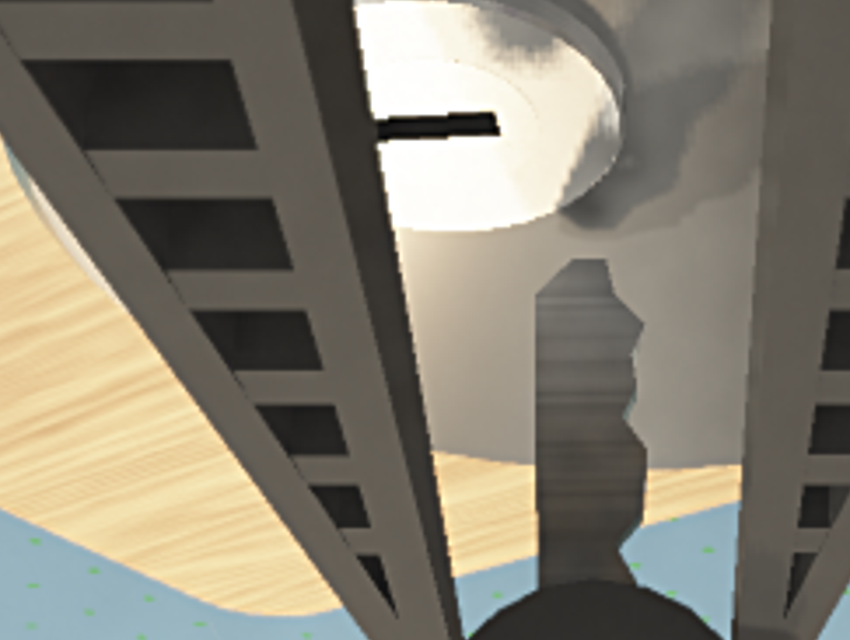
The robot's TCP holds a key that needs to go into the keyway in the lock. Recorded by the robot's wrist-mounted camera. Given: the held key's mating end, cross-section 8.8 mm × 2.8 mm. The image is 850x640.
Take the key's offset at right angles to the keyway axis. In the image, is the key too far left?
No

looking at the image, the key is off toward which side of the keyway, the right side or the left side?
the right side

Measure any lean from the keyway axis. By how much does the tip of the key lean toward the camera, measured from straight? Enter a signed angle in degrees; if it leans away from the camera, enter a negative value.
8.0°

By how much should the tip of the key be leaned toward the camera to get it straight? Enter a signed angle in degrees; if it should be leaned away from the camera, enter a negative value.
-8.0°

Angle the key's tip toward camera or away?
away

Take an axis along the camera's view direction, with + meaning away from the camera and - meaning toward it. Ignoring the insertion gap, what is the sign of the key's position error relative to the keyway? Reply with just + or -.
+

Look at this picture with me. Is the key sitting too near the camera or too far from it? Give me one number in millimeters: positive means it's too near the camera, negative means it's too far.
-16.8 mm

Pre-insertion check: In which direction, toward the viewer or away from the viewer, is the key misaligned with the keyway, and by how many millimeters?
Away from the viewer, 16.8 mm

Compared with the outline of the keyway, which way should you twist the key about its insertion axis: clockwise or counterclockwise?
Twist it counterclockwise.

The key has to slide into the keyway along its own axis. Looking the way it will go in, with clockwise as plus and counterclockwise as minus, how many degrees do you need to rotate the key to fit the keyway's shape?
-4.9°

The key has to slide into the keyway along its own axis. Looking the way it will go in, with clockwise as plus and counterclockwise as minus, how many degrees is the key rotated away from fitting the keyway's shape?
+4.9°
